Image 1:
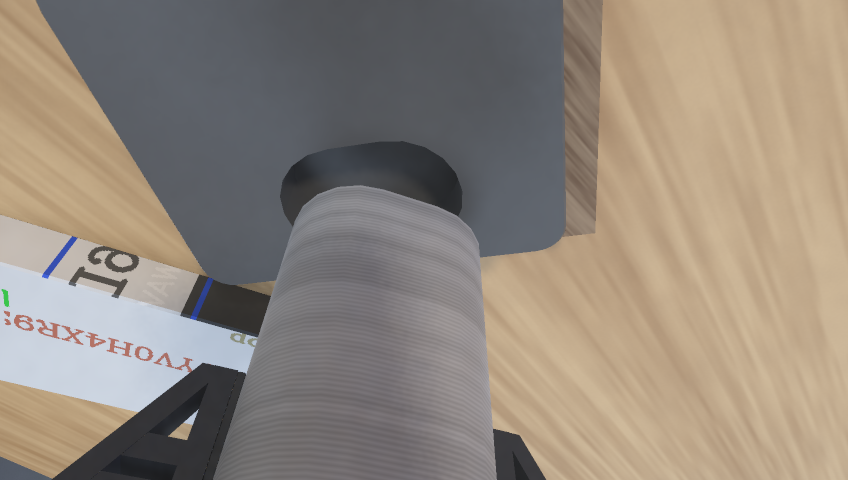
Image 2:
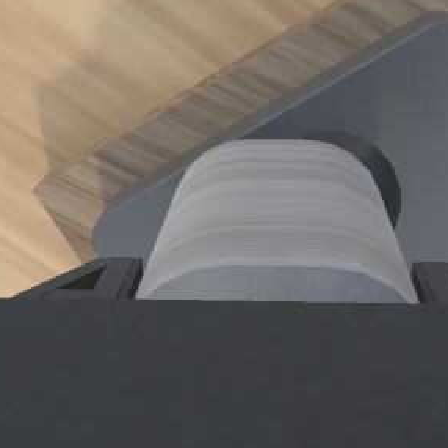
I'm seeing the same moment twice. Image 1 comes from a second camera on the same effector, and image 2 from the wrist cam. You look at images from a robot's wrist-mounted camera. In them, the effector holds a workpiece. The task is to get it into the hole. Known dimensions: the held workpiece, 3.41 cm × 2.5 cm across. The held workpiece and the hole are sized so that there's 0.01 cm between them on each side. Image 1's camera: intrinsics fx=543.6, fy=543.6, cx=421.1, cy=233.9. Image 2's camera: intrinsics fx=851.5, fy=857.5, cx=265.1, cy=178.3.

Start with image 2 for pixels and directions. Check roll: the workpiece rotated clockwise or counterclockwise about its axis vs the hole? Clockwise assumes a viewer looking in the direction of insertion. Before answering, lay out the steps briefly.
Across its tip, its midline runs from [174, 212] to [380, 215]
Matched to the hole, that would run from [190, 262] to [368, 163]
So it's rolled about 31° clockwise
Answer: clockwise

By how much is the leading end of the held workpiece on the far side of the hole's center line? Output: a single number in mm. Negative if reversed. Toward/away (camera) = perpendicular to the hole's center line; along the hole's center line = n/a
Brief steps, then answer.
Image 2: tip at [277, 214], hole at [305, 214]
Image 1: tip at [387, 249], hole at [371, 202]
Let g be the gap along the axis, d the offset away from image 2's camera, and s the offset to the right in image 2
s ≈ -4.6 mm
In image 2 it looks -0.4 mm out along the axis: 0.33 g + 0.94 d + 0.04 s = -0.4
In image 1 it looks 7.8 mm out along the axis: 0.62 g - 0.78 d - 0.1 s = 7.8
Solving: g = 8.0 mm, d = -3.0 mm
Answer: -3.0

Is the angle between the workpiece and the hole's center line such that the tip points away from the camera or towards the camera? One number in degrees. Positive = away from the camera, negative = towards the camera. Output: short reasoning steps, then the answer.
Tip at [277, 214]
30 mm back along its center line: [276, 290]
If it were straight, that would be at [276, 290]
The difference has a component of 0.0 px away from the camera
At about 7.15 px/mm, that's 0.0 / 7.15 = 0.0 mm
Its rear end leans asin(0.0 / 30) = 0° that way
Answer: 0

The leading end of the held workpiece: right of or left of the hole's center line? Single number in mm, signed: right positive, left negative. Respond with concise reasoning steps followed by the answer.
Tip at [277, 214], hole at [305, 214]
Gap along the axis ≈ 8.1 mm
Pushed straight in, it lands at [277, 198]
Its miss has a component of 26.7 px left
Scale that way ≈ 5.79 px/mm
Offset = 26.7 / 5.79 = 4.6 mm
Answer: -4.6
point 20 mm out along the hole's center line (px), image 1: [358, 279]
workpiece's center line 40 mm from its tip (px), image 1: [363, 465]
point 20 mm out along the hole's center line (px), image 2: [308, 258]
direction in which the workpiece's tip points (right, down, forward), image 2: [0.02, -0.29, 0.96]
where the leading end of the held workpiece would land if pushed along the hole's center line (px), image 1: [390, 220]

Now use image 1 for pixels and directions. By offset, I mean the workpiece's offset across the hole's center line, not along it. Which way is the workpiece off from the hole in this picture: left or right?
right
